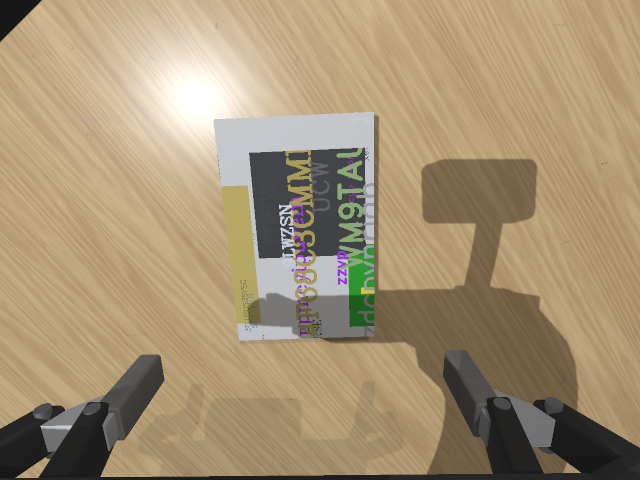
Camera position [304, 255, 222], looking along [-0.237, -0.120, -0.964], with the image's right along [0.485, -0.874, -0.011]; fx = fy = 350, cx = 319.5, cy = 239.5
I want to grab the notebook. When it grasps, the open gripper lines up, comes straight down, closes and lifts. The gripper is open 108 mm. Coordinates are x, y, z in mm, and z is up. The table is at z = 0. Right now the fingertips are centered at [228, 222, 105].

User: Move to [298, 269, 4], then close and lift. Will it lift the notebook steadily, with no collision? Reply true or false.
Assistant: true

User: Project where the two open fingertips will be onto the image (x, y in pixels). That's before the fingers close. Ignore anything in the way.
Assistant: [210, 143] and [390, 139]

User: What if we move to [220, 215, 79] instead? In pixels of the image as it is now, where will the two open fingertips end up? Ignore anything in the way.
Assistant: [196, 353] and [429, 349]

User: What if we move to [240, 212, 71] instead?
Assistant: [225, 312] and [452, 308]
